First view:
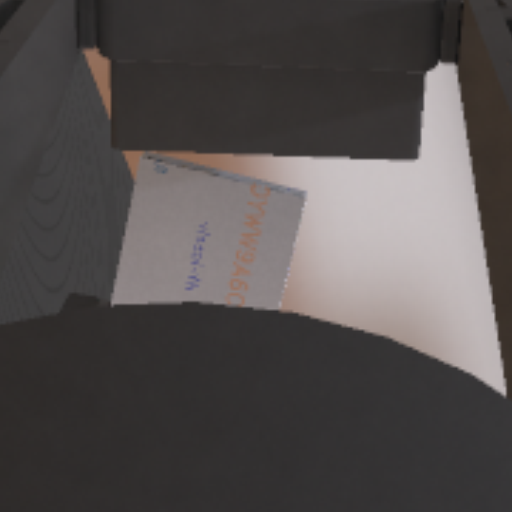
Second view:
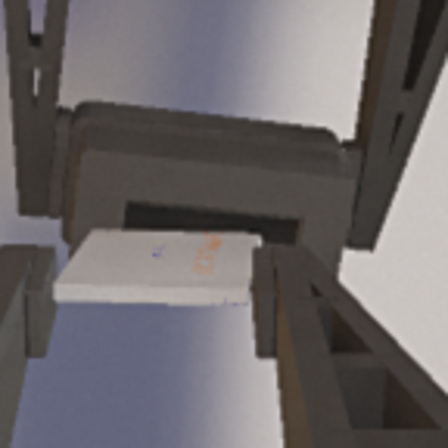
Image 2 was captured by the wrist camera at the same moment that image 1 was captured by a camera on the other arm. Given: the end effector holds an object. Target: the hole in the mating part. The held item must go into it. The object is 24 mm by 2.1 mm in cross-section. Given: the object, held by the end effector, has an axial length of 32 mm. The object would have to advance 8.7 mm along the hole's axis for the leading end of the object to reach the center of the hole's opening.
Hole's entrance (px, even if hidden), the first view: (268, 120)
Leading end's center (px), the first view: (224, 173)
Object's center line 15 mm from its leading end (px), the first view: (204, 266)
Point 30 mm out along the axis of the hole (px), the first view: (263, 299)
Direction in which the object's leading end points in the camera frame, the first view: [0.22, -0.93, -0.28]
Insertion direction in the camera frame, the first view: [0.05, -0.92, -0.38]
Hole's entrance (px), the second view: (212, 224)
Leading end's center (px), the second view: (176, 239)
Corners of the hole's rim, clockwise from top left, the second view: (126, 201), (300, 220), (295, 247), (122, 229)
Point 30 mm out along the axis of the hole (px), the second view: (231, 299)
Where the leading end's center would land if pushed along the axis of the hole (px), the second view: (172, 219)
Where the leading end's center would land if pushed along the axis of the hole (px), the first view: (225, 119)
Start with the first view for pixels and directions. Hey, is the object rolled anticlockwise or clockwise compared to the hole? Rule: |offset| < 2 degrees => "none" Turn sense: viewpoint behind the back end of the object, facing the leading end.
Anticlockwise
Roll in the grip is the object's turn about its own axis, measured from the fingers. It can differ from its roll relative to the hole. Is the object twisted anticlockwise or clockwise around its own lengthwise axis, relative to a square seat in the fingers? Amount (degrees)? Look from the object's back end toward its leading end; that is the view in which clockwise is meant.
0 degrees
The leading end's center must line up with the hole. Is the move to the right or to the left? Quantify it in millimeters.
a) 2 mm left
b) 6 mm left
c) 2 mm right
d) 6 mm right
d
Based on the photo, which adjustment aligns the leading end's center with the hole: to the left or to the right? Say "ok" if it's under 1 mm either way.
Right
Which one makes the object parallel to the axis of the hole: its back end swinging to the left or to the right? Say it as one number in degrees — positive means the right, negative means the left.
10
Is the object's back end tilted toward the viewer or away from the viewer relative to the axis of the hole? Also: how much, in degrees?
Toward, 5 degrees
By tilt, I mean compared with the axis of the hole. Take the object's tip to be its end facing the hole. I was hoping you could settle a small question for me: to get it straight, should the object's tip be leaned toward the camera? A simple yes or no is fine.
Yes
